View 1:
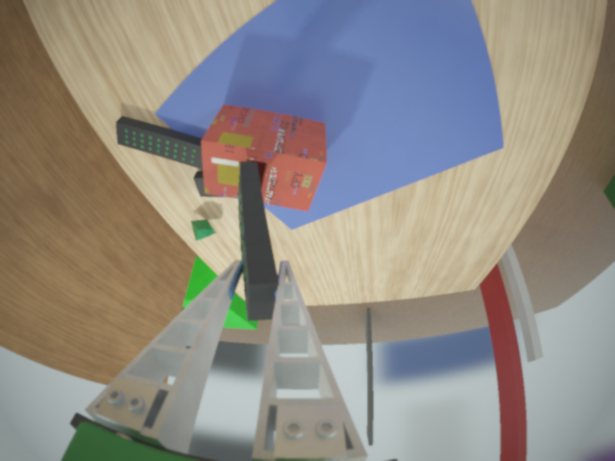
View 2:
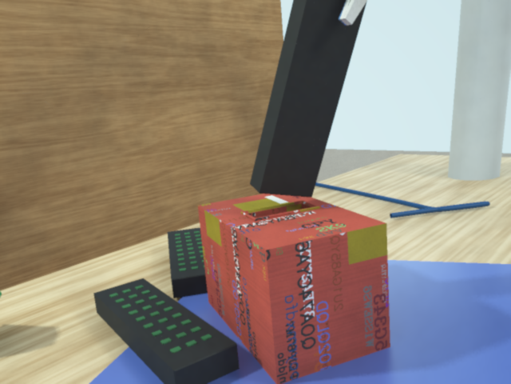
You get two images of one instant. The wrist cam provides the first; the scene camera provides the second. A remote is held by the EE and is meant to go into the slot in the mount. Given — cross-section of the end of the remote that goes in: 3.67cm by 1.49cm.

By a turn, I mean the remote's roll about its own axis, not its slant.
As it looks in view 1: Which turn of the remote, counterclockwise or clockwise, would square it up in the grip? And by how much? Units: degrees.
Counterclockwise, 11°

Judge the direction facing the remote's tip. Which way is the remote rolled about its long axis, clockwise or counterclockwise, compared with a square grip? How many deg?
Counterclockwise, 11°

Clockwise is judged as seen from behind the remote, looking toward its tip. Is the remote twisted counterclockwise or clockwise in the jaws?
Clockwise
